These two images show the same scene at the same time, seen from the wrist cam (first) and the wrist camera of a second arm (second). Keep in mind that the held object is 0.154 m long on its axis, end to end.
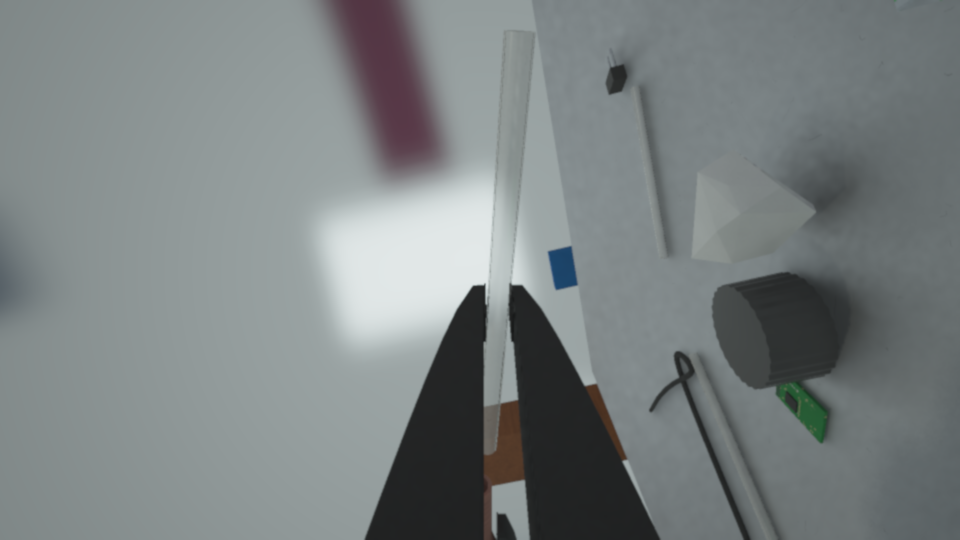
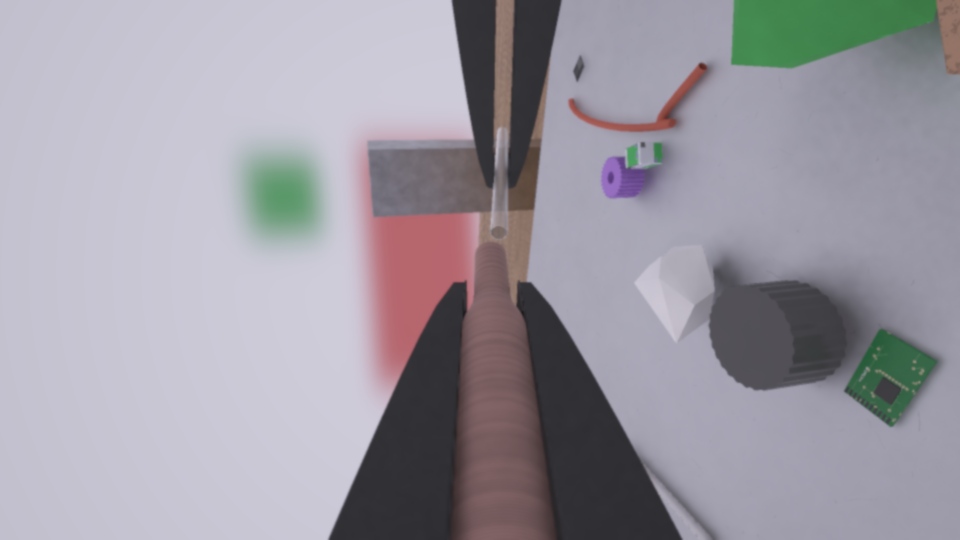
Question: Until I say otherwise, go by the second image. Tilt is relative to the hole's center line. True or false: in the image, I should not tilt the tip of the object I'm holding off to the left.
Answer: True
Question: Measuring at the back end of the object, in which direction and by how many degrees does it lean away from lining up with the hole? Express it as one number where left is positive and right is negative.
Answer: -3.3°
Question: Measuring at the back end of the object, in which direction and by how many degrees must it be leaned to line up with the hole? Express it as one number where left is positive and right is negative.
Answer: +3.3°
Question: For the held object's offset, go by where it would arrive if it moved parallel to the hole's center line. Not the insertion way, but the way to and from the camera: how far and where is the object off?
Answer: 1 mm too far from the camera
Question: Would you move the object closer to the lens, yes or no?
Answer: Yes
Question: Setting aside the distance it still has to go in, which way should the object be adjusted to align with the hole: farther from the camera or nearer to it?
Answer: Nearer
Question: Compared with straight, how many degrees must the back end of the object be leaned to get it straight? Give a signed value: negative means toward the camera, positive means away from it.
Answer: +3.1°
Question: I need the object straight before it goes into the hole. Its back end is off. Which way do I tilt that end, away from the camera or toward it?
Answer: Away from the camera.
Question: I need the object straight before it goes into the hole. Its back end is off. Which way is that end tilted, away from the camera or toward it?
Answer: Toward the camera.
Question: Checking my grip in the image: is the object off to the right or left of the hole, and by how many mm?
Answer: Right, 4 mm
